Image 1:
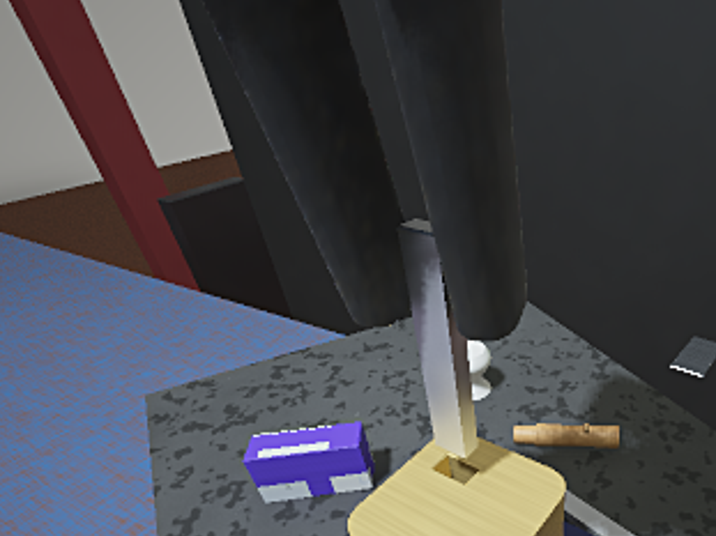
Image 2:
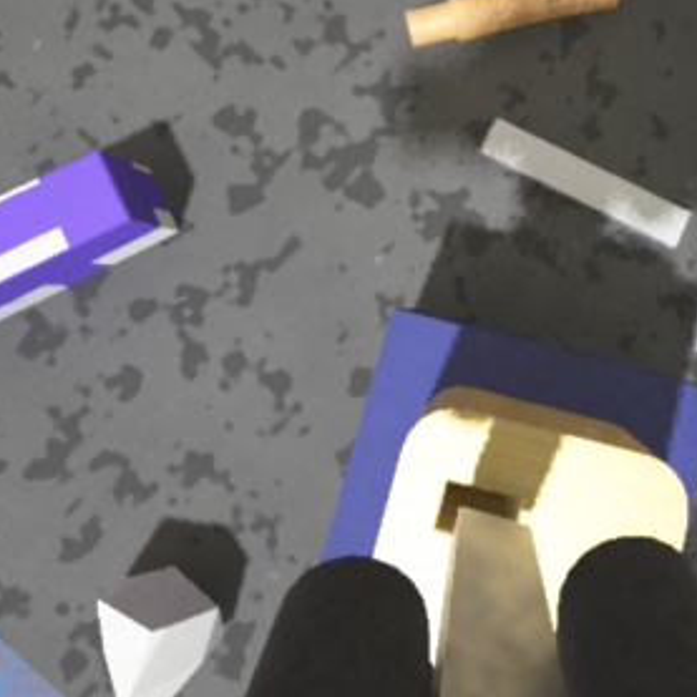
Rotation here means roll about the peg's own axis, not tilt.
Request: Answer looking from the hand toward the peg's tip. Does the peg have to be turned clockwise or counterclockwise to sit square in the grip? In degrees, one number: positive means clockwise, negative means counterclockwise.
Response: -18
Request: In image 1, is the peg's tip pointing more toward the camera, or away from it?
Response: Away
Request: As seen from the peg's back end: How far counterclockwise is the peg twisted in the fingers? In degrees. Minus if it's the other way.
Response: -18
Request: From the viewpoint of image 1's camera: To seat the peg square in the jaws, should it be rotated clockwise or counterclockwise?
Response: Counterclockwise
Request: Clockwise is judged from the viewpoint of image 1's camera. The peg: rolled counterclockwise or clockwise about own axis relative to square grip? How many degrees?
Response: Clockwise, 18°
